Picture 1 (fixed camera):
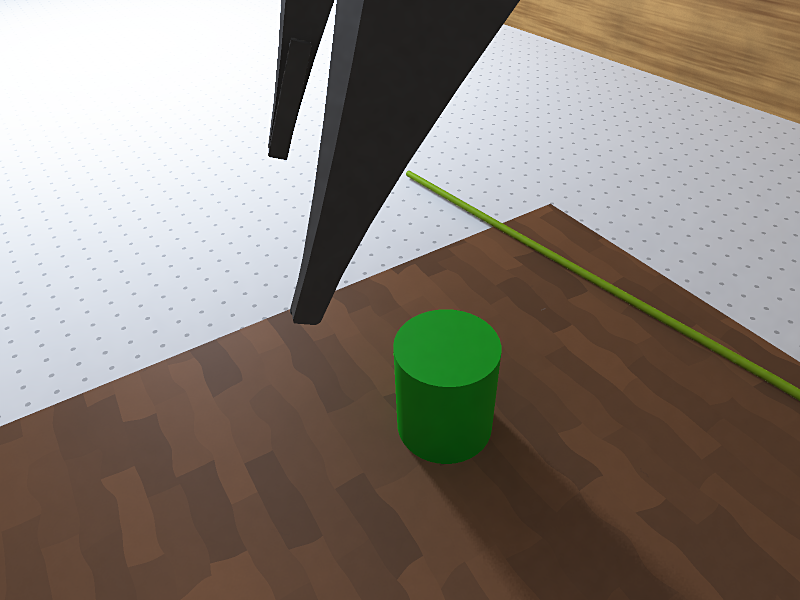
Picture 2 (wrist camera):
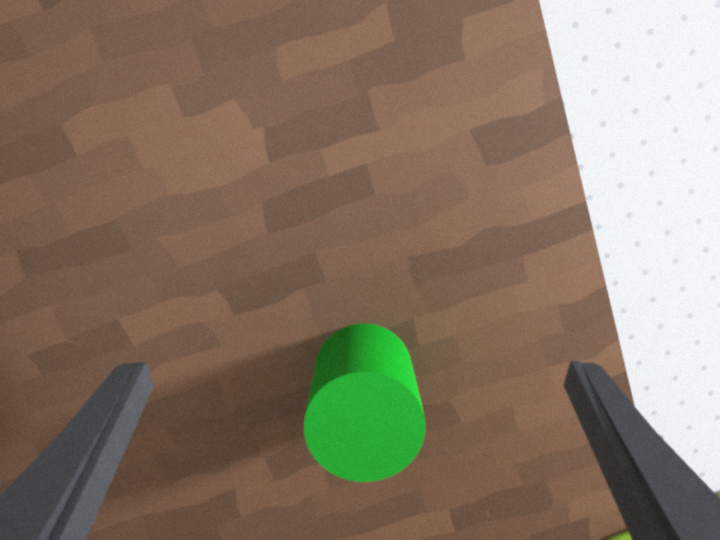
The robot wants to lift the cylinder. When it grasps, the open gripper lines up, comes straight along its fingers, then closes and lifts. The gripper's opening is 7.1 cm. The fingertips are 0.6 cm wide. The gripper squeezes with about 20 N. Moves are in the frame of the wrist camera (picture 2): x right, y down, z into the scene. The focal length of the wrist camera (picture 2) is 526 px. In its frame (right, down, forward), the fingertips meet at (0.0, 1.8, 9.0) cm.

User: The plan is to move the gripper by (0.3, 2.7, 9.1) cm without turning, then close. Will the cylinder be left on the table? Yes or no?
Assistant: No

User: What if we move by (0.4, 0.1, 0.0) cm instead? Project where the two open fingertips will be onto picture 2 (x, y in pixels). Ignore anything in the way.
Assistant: (171, 379) and (586, 378)
